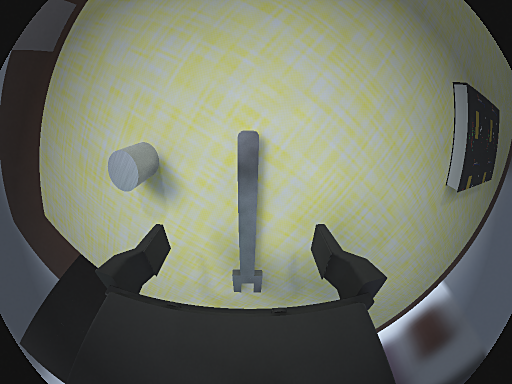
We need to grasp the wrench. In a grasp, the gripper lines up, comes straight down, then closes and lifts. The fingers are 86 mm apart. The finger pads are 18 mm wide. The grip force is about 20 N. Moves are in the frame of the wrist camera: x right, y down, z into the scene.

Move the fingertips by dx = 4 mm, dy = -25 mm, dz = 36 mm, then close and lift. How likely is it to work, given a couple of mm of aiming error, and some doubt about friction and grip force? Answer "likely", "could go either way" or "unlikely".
could go either way

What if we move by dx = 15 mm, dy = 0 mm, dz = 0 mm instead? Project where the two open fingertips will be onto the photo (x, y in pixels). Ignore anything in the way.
[190, 238] and [336, 235]

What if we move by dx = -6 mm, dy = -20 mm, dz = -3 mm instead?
[155, 204] and [306, 203]

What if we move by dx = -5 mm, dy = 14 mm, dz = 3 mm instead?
[164, 255] and [302, 258]

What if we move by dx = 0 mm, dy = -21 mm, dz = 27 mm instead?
[183, 200] and [302, 199]

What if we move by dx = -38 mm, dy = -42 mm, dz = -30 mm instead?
[89, 165] and [242, 150]

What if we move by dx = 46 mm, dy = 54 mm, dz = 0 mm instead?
[245, 316] and [363, 300]

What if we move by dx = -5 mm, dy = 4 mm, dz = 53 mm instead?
[190, 226] and [287, 226]

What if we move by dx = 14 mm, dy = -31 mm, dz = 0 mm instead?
[186, 185] and [336, 183]
